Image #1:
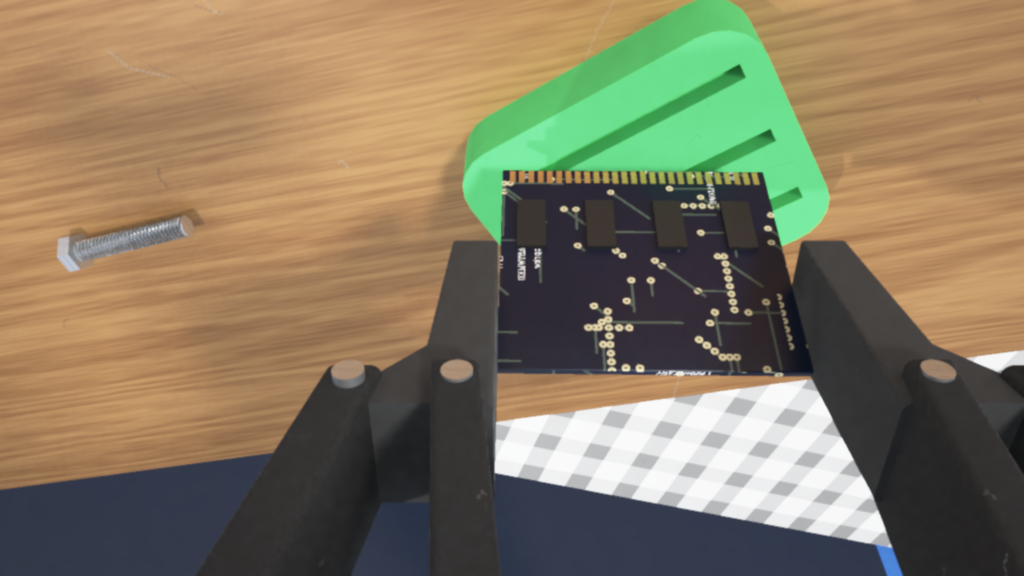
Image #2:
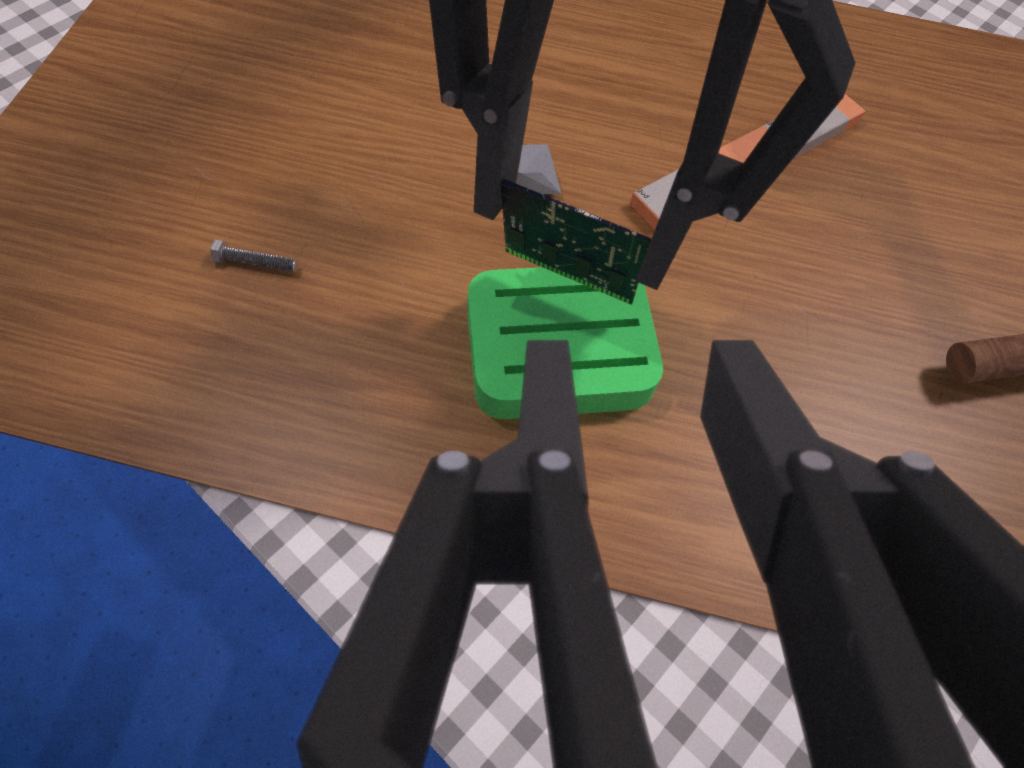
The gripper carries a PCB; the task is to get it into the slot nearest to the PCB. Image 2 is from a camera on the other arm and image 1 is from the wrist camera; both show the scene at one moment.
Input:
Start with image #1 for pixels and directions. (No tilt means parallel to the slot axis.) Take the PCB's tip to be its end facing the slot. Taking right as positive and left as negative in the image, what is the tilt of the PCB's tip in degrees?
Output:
3°

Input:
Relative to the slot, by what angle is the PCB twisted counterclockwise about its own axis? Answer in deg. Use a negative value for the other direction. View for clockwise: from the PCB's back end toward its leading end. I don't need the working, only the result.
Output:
-32

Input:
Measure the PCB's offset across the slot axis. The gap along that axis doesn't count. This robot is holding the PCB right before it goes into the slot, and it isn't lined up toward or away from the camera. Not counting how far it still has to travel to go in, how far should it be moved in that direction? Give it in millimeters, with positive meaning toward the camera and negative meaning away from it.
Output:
+2.4 mm

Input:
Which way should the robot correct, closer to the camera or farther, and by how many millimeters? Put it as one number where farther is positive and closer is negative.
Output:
-2.4 mm

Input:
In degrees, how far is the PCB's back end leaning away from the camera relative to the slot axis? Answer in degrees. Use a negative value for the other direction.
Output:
+10

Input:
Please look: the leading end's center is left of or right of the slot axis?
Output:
Right
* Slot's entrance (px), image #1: x=621, y=134
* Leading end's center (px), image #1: x=632, y=173
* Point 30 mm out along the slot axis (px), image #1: x=635, y=211
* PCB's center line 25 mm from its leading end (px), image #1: x=642, y=261
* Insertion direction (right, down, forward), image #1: [0.01, -0.66, 0.75]
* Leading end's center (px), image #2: x=568, y=276
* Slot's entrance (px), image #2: x=563, y=289
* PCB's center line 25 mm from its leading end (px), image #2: x=571, y=246
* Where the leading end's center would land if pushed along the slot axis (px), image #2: x=564, y=294
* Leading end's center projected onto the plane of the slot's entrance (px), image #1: x=626, y=142

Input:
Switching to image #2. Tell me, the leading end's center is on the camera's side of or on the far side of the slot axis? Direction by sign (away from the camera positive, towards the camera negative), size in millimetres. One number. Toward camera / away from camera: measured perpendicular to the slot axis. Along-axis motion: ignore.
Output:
-2.5

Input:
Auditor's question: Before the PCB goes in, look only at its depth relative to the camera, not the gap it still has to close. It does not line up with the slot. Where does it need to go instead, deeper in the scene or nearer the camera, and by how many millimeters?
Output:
Deeper in the scene, 2.5 mm
